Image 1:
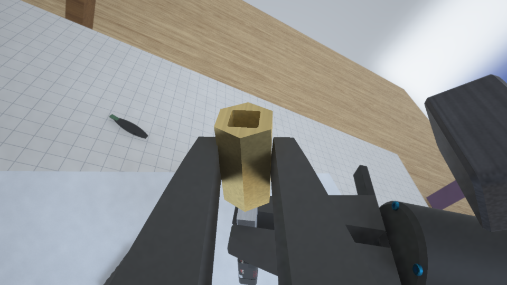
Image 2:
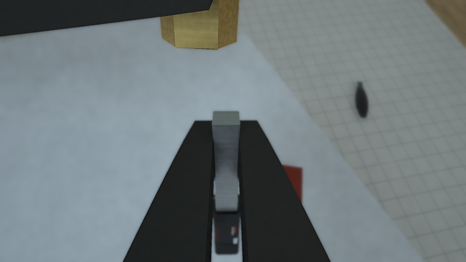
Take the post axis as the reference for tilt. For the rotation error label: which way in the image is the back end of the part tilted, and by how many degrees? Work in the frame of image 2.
Right, 2.6°
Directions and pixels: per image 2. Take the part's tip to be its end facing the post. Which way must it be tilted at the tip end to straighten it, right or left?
right
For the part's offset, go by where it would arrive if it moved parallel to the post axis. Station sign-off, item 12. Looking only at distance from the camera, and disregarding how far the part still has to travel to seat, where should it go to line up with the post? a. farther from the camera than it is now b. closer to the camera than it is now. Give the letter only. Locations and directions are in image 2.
a
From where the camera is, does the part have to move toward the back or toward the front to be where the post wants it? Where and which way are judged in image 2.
back
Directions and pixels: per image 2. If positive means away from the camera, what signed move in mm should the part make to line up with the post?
+1.2 mm
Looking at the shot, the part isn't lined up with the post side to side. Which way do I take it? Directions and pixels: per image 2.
Right
